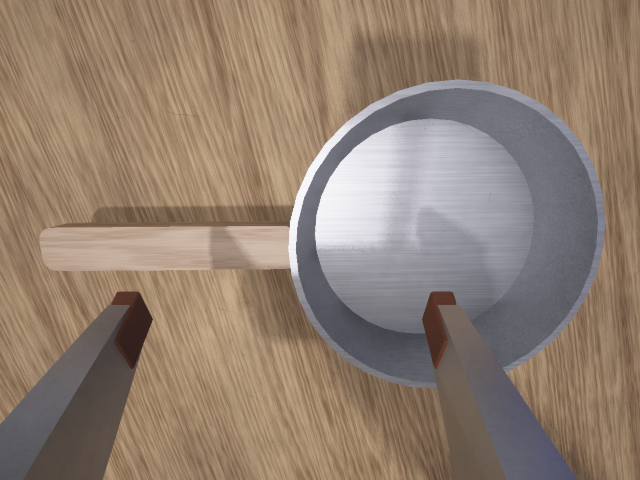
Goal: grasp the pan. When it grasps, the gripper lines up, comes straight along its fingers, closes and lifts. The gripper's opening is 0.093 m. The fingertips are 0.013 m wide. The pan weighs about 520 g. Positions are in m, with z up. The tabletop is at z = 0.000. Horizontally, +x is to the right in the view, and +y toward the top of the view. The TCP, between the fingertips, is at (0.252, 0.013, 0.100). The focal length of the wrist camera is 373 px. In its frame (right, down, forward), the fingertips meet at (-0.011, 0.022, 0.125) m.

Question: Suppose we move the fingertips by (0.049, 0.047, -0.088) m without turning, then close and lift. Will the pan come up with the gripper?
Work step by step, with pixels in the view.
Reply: Open fingertips: (302, 159) and (475, 160)
Their height above the table: 0.012 m
Way in: a finger hits the pan at (293, 215).
Answer: No

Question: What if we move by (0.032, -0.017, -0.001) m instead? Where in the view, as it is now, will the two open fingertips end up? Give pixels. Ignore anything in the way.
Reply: (245, 350) and (511, 350)

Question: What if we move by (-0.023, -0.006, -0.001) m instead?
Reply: (82, 321) and (356, 321)

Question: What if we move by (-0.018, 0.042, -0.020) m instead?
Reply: (109, 175) and (366, 176)

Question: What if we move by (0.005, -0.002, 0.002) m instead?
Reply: (161, 312) and (442, 312)
